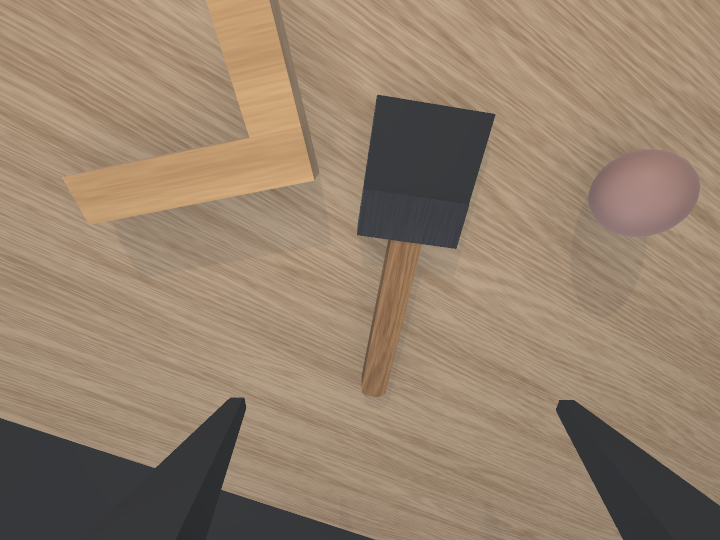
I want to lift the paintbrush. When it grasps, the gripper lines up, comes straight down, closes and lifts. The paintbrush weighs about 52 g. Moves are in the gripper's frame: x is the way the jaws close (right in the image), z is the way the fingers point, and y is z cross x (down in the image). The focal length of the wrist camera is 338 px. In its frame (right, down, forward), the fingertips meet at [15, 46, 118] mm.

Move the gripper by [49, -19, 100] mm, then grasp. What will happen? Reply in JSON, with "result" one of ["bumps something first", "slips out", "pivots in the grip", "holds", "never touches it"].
{"result": "holds"}

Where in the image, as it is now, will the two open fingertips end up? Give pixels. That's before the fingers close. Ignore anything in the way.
[376, 243] and [561, 245]

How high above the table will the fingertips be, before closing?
7 mm

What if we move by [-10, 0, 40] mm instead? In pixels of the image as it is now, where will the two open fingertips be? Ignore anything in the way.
[249, 331] and [488, 333]

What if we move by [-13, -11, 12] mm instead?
[215, 353] and [515, 356]

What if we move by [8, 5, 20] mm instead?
[280, 371] and [548, 373]

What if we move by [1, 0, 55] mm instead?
[281, 313] and [501, 315]

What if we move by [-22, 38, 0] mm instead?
[203, 469] and [476, 471]

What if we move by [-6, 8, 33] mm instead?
[256, 356] and [501, 358]

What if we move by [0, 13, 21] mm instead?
[265, 382] and [523, 384]
